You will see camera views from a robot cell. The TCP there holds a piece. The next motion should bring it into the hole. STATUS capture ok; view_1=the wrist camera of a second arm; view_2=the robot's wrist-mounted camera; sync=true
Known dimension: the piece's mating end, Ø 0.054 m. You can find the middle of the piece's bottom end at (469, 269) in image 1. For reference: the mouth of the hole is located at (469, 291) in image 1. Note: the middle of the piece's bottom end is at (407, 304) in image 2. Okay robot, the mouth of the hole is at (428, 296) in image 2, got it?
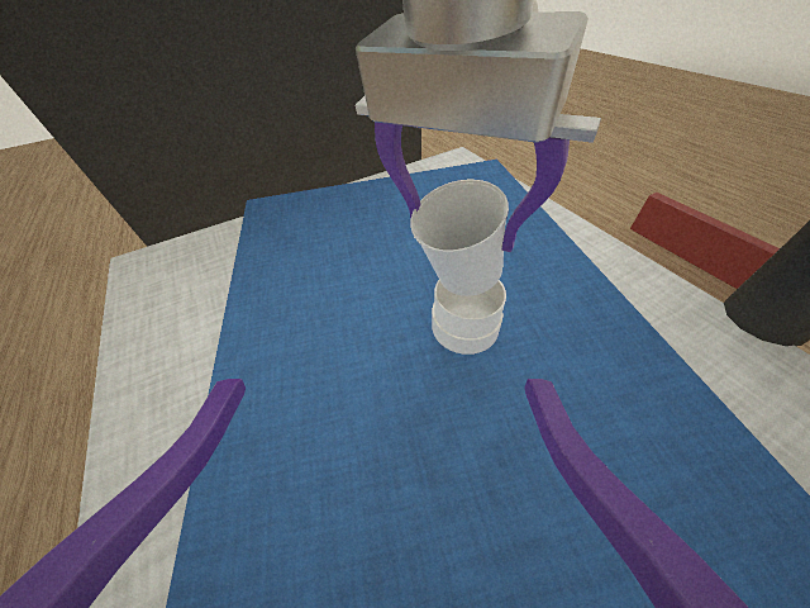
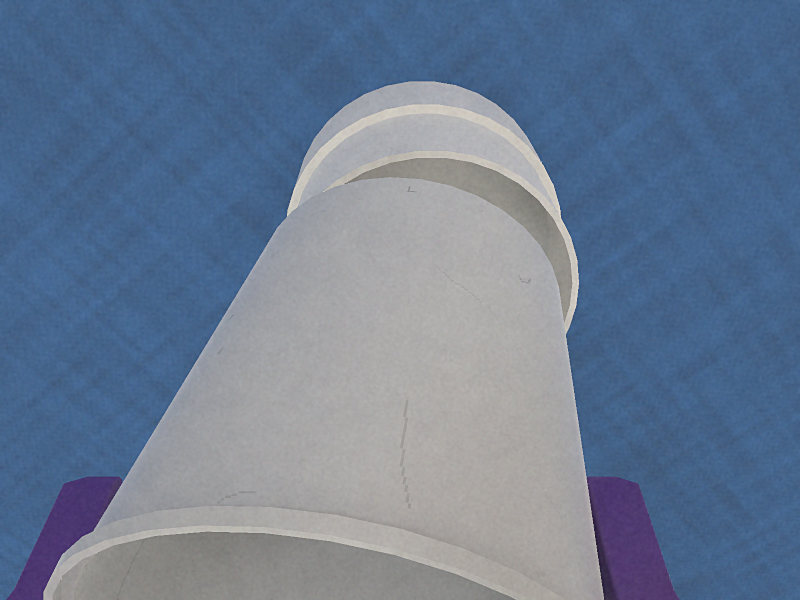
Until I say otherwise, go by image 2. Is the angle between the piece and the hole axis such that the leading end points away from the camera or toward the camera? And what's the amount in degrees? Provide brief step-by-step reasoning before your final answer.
Leading end at (407, 304)
50 mm back along its center line: (355, 560)
If it were straight, that would be at (416, 502)
The difference has a component of 66.0 px away from the camera
At about 5.79 px/mm, that's 66.0 / 5.79 = 11.4 mm
Its tail end leans asin(11.4 / 50) = 13° that way, so its leading end points toward the camera
So: 13 deg toward
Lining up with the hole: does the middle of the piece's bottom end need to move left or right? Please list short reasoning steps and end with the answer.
Leading end at (407, 304), hole at (428, 296)
Gap along the axis ≈ 18.2 mm
Pushed straight in, it lands at (405, 261)
Its miss has a component of 20.4 px left
Scale that way ≈ 4.89 px/mm
Offset = 20.4 / 4.89 = 4.2 mm
So: Right
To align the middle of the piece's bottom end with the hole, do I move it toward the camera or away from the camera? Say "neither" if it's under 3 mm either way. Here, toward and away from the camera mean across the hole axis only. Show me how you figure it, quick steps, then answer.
Image 2: leading end at (407, 304), hole at (428, 296)
Image 1: leading end at (469, 269), hole at (469, 291)
Let g be the gap along the axis, d the offset away from image 2's camera, and s the offset to the right in image 2
s ≈ -4.2 mm
In image 2 it looks 1.1 mm out along the axis: 0.47 g + 0.88 d + 0.03 s = 1.1
In image 1 it looks 19.0 mm out along the axis: 0.68 g - 0.72 d - 0.12 s = 19.0
Solving: g = 18.3 mm, d = -8.4 mm
So: Away
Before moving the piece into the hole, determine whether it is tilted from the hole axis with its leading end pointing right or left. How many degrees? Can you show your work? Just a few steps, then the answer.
Leading end at (407, 304)
50 mm back along its center line: (355, 560)
If it were straight, that would be at (416, 502)
The difference has a component of 68.2 px left
At about 7.89 px/mm, that's 68.2 / 7.89 = 8.6 mm
Its tail end leans asin(8.6 / 50) = 10° that way, so its leading end points right
So: 10 deg right
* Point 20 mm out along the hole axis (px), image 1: (472, 275)
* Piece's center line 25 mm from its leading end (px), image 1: (465, 250)
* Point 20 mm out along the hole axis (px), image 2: (433, 347)
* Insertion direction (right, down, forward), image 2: [-0.01, -0.48, 0.88]
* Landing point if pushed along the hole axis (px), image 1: (467, 284)
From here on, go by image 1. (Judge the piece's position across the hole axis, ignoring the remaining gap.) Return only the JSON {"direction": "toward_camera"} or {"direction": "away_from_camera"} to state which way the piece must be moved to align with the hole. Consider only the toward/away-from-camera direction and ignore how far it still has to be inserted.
{"direction": "toward_camera"}
